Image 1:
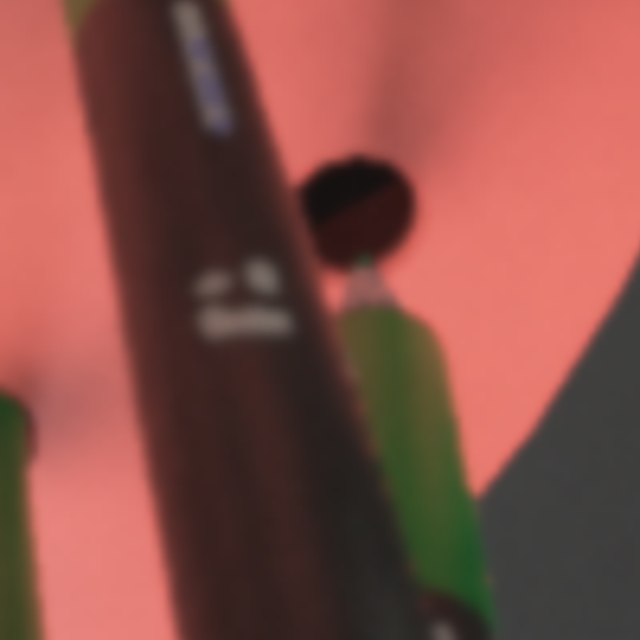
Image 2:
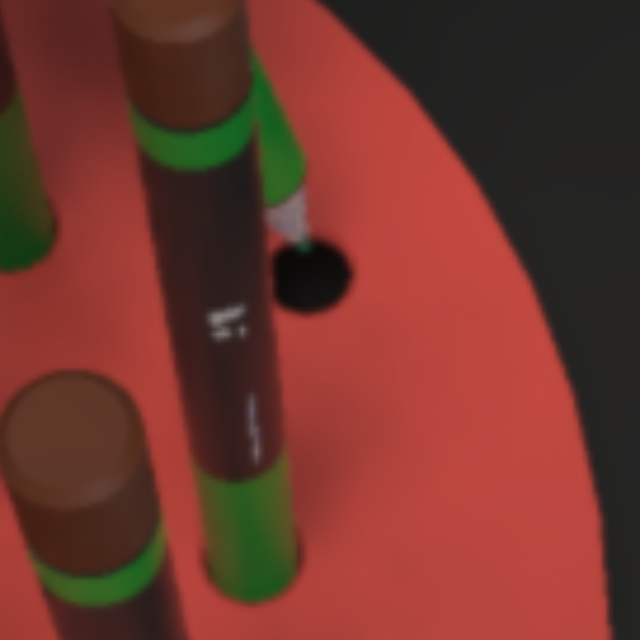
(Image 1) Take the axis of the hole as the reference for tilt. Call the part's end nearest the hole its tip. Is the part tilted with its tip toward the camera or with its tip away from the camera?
It's tilted 11° with its tip away from the camera.
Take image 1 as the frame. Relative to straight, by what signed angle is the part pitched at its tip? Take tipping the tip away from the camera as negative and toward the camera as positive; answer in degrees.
-11°
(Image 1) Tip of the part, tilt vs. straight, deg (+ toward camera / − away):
-11°
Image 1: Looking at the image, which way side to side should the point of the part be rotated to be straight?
Left
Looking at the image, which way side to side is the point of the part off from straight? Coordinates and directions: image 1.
Right
